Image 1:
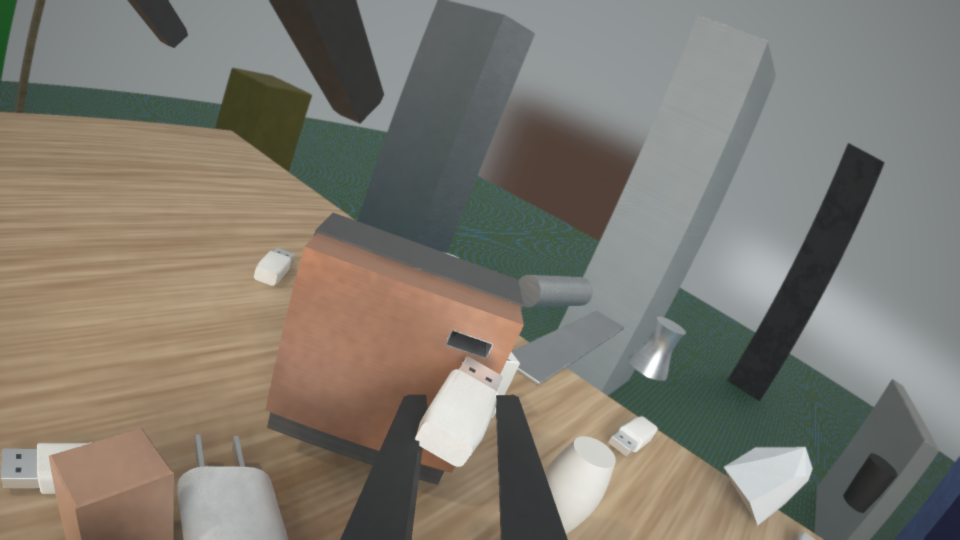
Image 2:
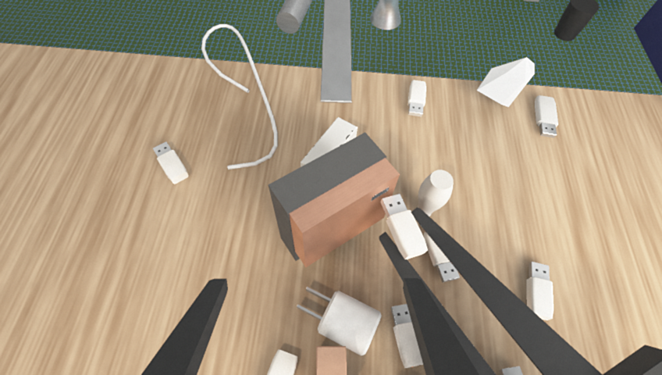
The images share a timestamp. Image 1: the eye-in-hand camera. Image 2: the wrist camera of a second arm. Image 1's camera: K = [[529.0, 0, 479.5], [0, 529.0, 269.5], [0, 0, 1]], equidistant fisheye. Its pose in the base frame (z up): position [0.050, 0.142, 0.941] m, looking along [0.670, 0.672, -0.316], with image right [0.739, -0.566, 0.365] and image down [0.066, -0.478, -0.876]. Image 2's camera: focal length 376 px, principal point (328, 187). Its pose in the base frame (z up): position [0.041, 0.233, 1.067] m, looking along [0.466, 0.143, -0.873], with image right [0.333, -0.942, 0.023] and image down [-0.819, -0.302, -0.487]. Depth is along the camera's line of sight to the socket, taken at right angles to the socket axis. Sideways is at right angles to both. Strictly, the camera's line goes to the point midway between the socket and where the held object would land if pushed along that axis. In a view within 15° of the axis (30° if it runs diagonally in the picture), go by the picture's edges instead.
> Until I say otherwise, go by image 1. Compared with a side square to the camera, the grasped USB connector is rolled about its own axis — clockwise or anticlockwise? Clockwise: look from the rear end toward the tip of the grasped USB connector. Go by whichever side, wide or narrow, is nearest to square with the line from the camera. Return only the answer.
clockwise
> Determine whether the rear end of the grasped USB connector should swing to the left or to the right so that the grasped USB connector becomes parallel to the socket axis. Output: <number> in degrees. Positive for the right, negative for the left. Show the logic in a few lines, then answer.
Tip at (481, 371)
30 mm back along its center line: (452, 428)
If it were straight, that would be at (483, 435)
The difference has a component of 31.3 px to the left
At about 4.17 px/mm, that's 31.3 / 4.17 = 7.5 mm
Its rear end leans asin(7.5 / 30) = 14° that way, so its tip points to the right
So: 14
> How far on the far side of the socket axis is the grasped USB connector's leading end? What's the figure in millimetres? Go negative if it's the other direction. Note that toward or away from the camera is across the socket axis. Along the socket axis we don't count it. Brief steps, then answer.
Image 1: tip at (481, 371), socket at (469, 344)
Image 2: tip at (389, 197), socket at (380, 193)
Let g be the gap along the axis, d the offset away from image 1's camera, and s the offset to the right in image 1
s ≈ 3.5 mm
In image 1 it looks 7.8 mm out along the axis: 0.47 g + 0.88 d - 0.02 s = 7.8
In image 2 it looks 5.4 mm out along the axis: 0.95 g + 0.3 d + 0.01 s = 5.4
Solving: g = 3.4 mm, d = 7.1 mm
So: 7.1
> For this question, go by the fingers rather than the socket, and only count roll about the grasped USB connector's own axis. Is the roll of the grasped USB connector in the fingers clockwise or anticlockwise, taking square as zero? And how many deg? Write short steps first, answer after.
Across its tip, its midline runs from (463, 361) to (499, 381)
Square in the fingers, that would run from (461, 369) to (502, 373)
So it's rolled about 27° clockwise
So: 27° clockwise
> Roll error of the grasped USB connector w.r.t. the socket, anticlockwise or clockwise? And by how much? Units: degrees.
5° clockwise
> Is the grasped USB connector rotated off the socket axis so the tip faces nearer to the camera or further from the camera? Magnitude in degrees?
3° further
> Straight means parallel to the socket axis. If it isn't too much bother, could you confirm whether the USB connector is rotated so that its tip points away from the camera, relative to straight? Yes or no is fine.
Yes
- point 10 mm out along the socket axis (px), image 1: (469, 361)
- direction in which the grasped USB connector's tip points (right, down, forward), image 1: [0.24, -0.29, 0.93]
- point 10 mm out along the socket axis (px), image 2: (390, 206)
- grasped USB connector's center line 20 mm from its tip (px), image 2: (403, 227)
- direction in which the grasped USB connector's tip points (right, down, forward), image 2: [-0.33, -0.85, 0.41]
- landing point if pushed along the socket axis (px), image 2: (386, 193)
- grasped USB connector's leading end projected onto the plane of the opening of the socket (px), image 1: (481, 365)
